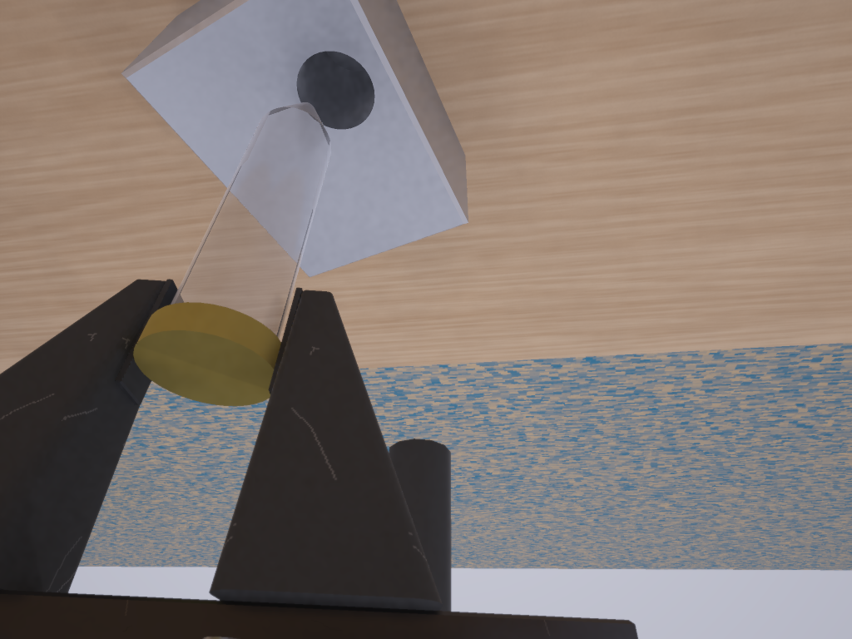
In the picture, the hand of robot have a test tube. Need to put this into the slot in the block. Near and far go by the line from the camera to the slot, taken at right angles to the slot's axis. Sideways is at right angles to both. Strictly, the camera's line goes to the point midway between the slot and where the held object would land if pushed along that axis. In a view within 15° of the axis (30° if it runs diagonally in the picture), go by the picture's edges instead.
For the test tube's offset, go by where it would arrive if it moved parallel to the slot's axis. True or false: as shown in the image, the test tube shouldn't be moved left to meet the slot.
True

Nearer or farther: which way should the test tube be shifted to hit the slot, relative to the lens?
Nearer
